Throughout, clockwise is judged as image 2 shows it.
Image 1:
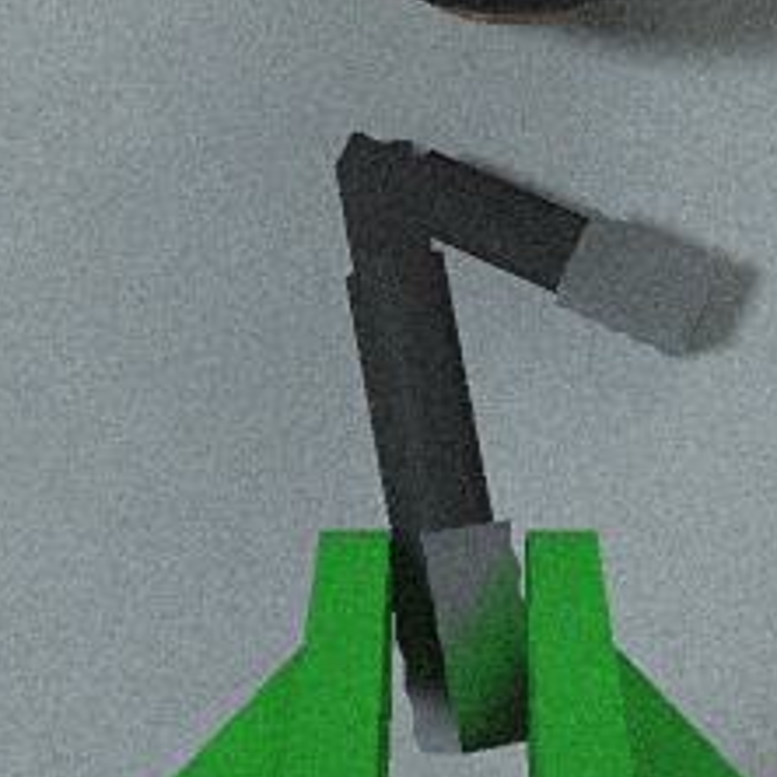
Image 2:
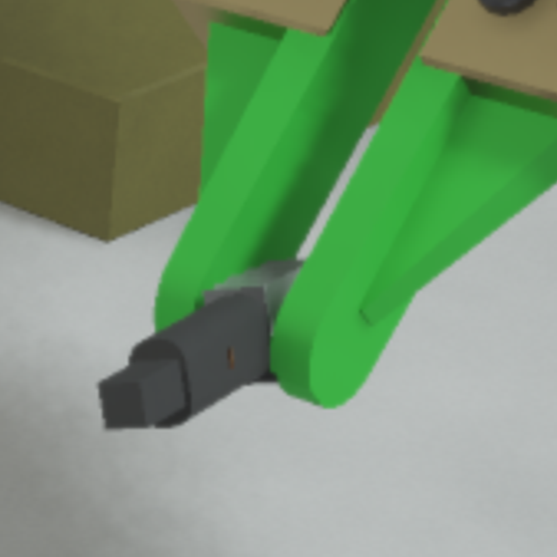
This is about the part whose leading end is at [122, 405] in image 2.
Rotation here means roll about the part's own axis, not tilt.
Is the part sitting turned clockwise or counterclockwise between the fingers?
Counterclockwise
